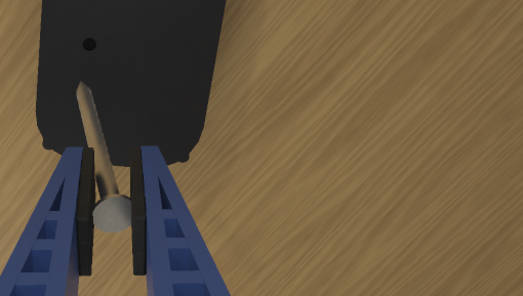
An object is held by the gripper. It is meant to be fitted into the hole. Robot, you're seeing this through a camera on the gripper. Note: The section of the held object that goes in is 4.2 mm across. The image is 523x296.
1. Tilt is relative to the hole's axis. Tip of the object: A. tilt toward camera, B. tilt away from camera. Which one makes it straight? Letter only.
B
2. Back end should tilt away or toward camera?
toward
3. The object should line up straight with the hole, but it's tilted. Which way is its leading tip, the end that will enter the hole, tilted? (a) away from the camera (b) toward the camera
b
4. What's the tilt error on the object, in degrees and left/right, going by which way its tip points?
11° left
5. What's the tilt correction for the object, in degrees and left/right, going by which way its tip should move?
11° right
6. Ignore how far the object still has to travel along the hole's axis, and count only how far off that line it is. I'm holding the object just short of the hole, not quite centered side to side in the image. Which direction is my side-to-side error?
Leftward.
